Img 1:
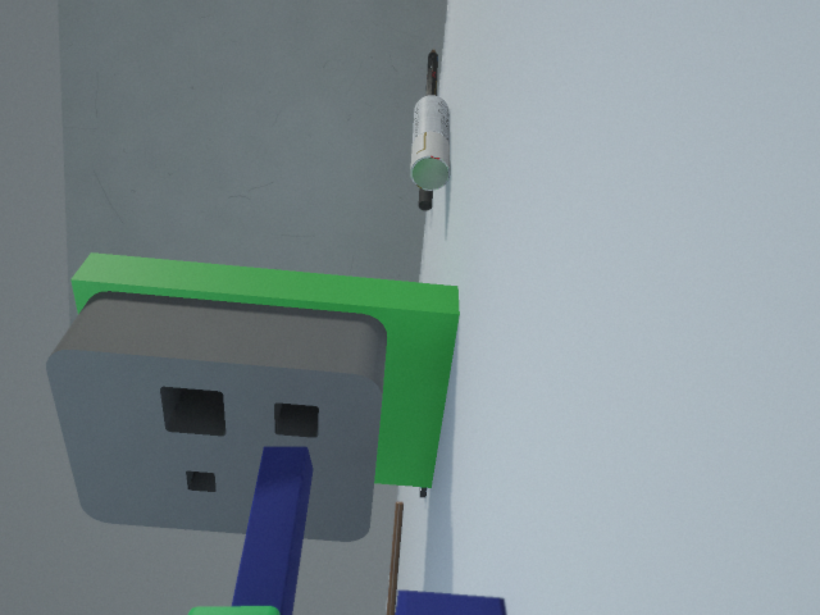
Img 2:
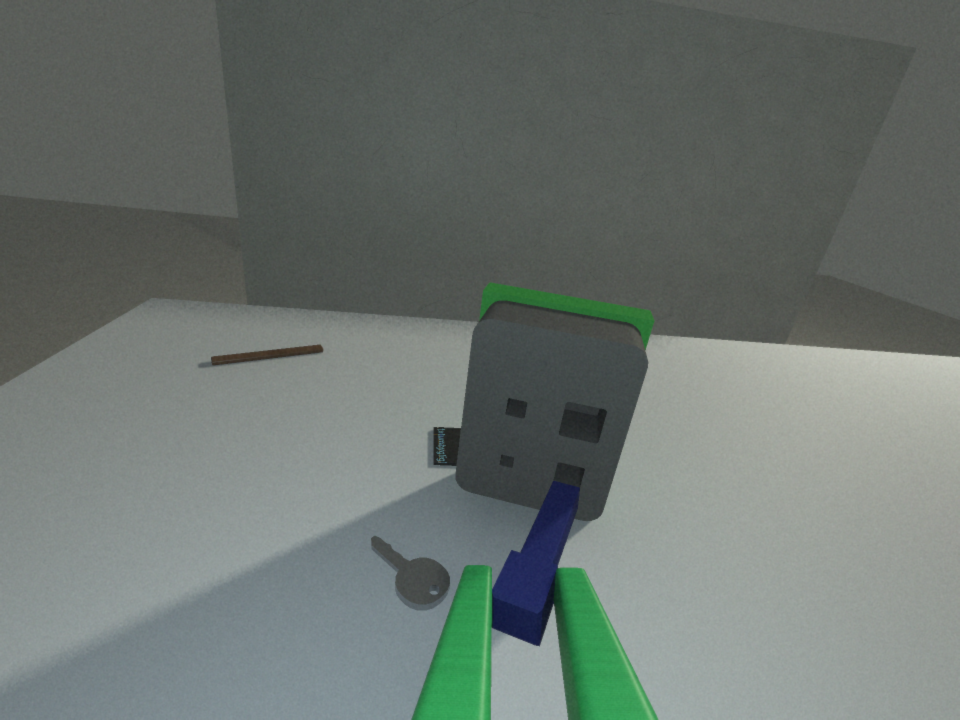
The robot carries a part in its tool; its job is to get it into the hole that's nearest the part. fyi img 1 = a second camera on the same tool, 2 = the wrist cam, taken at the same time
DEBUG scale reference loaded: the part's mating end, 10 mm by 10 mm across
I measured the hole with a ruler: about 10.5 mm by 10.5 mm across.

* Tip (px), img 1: [288, 458]
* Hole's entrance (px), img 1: [296, 420]
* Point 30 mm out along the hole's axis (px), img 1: [274, 522]
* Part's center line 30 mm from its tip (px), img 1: [266, 589]
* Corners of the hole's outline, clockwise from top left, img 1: [274, 402], [318, 406], [318, 438], [274, 434]
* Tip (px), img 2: [565, 495]
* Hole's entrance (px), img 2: [568, 476]
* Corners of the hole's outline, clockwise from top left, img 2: [557, 461], [585, 468], [579, 489], [552, 483]
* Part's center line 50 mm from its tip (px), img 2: [521, 604]
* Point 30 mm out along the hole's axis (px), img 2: [564, 532]
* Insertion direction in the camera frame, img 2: [0.23, -0.40, 0.89]
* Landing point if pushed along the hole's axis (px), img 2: [566, 475]
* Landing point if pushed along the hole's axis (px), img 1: [296, 422]
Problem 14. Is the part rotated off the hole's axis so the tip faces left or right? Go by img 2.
Right
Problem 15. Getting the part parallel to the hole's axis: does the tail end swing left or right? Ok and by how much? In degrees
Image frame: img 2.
Right, 11 deg
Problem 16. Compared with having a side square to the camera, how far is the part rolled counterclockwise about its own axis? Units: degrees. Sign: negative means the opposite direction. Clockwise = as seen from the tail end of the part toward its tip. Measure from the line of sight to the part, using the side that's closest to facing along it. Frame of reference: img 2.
13
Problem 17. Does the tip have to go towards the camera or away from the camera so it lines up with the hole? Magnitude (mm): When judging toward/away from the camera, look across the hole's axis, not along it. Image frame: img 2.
Away, 0.1 mm
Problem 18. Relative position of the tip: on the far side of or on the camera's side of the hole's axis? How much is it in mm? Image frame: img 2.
Camera's side, 0.1 mm
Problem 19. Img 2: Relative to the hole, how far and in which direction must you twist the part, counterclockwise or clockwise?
Twist it 7° clockwise.
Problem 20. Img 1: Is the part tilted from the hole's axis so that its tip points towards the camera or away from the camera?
Towards
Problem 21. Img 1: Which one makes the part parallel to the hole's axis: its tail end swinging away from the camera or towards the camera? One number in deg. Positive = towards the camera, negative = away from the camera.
11
